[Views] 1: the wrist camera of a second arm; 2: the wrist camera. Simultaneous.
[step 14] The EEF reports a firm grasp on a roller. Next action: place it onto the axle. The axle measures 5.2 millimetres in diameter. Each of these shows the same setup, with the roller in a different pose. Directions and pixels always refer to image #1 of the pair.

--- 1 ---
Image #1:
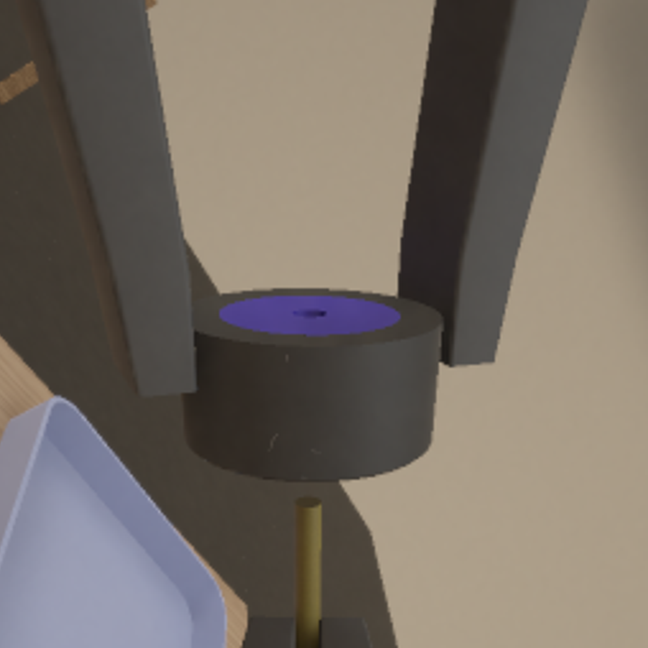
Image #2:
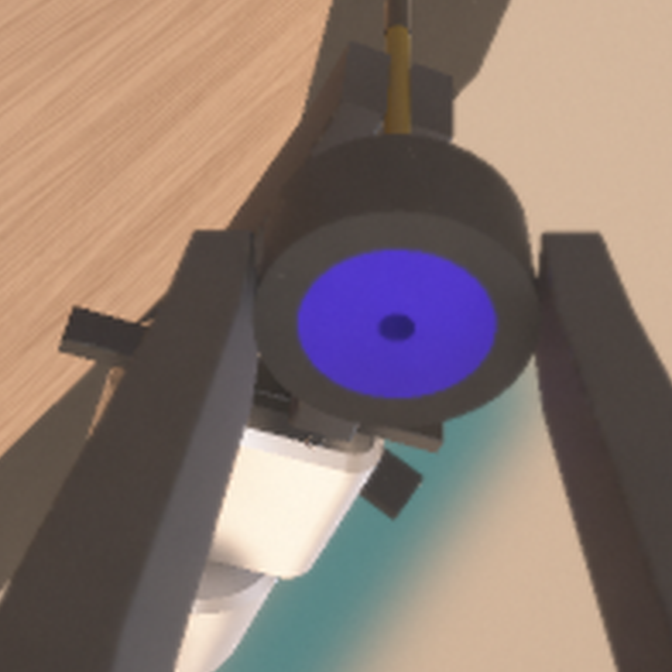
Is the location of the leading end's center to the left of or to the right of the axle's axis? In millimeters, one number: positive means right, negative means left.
0
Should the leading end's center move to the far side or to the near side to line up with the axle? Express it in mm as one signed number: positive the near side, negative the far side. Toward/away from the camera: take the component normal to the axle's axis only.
0
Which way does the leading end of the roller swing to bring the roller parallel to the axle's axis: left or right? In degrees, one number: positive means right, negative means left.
0.0

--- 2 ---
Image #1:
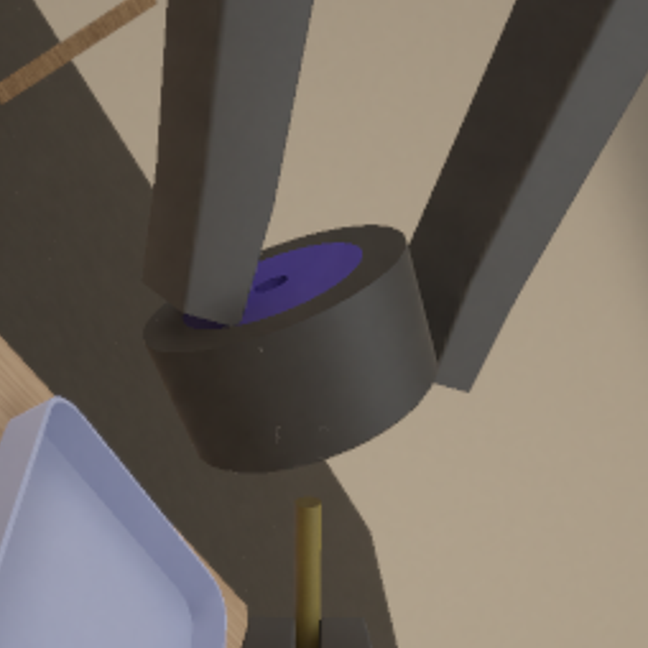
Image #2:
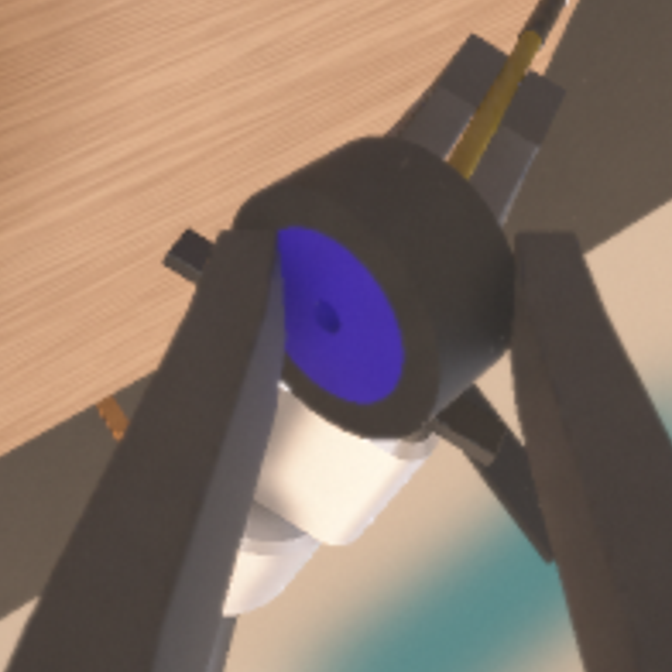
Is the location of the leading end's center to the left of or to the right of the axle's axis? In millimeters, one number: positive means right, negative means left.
+1
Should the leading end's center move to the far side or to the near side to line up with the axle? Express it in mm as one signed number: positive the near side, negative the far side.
-2
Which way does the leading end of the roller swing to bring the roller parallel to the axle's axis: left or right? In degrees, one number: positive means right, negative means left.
-19.2

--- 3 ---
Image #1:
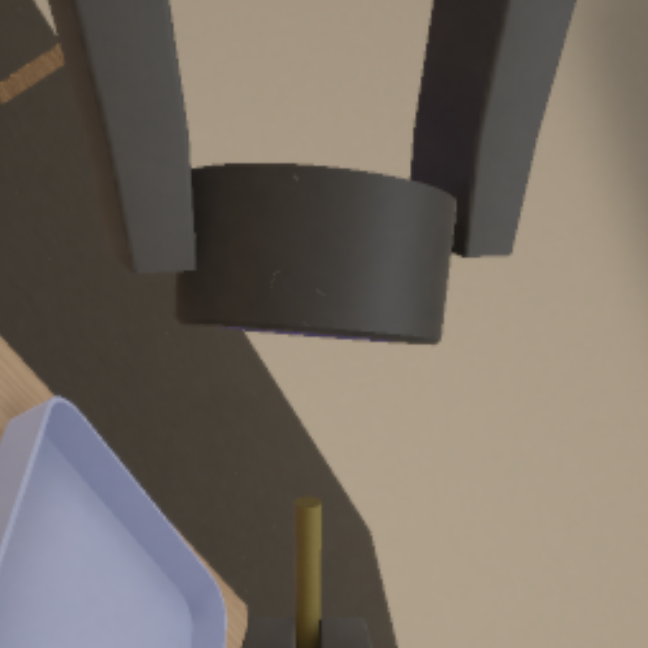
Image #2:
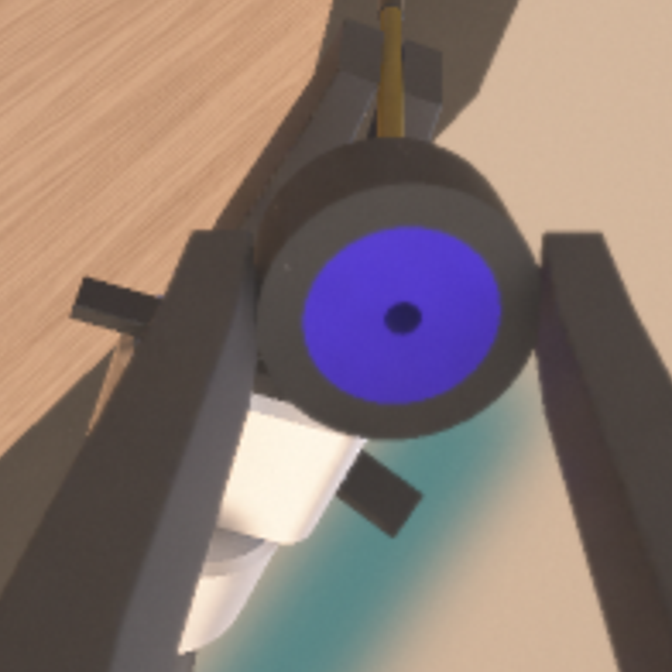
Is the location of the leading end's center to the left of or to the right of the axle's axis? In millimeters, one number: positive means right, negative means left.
0
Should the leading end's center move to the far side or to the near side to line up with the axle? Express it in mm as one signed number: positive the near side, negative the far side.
-1
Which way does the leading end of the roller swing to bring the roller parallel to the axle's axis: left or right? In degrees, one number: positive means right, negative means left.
+3.6

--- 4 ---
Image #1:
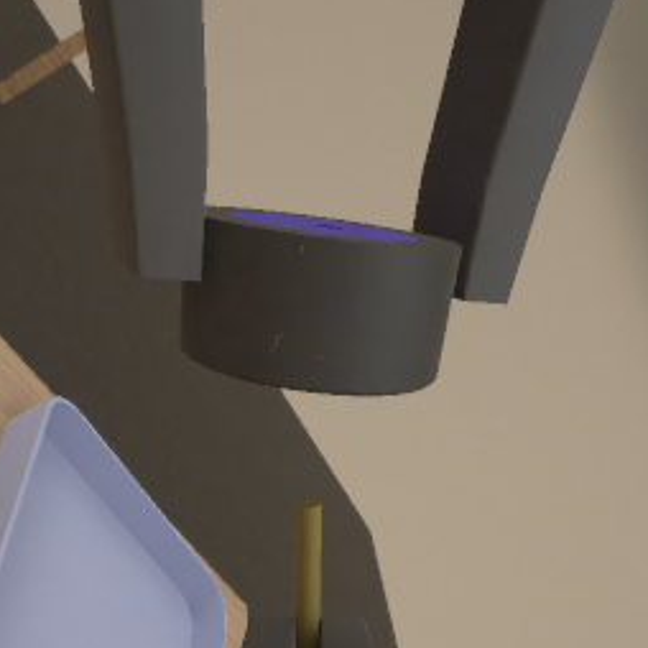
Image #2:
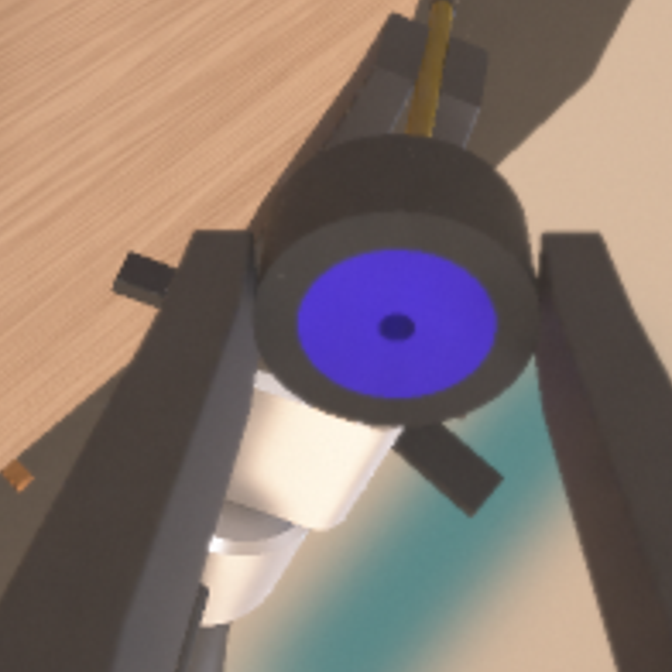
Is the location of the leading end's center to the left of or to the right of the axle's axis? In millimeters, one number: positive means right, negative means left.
0
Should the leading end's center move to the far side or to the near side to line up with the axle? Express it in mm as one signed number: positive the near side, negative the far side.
0
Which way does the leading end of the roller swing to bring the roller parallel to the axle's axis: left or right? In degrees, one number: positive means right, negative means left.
+6.2

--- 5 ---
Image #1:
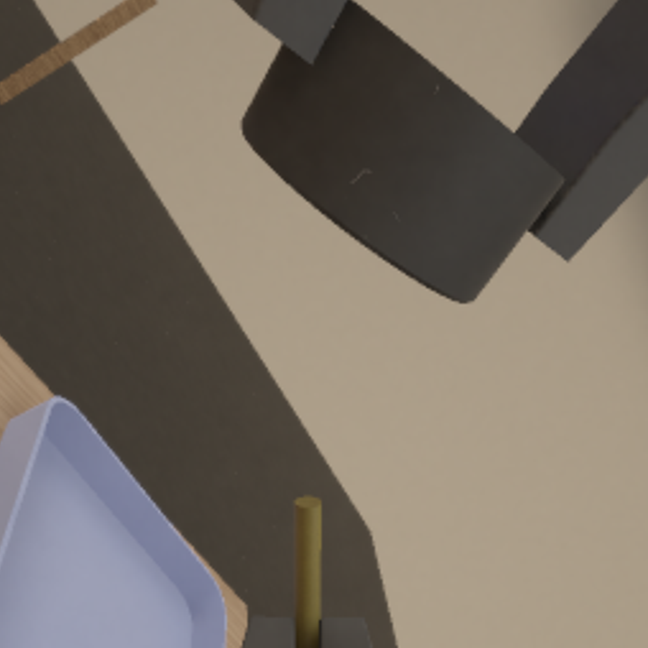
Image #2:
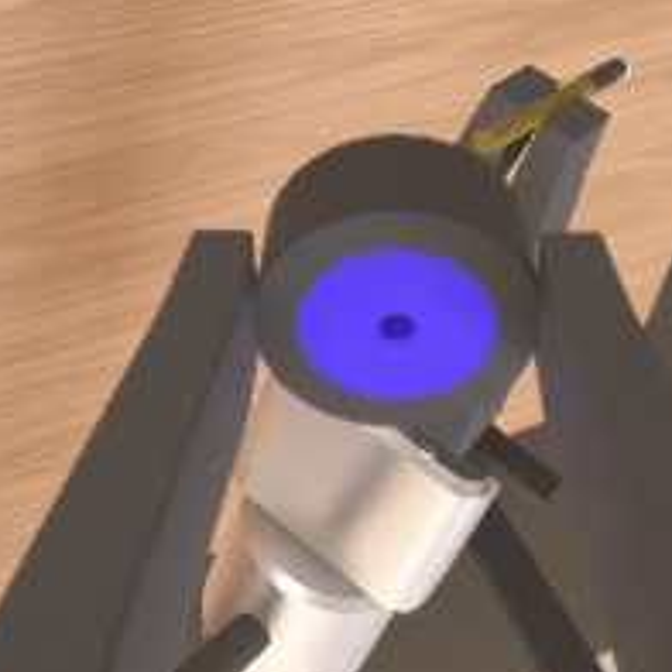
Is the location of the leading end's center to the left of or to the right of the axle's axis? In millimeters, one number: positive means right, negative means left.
+8
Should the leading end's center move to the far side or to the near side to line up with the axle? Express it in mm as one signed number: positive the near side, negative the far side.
-1
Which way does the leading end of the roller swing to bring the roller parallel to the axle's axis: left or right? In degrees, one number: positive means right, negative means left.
+32.8
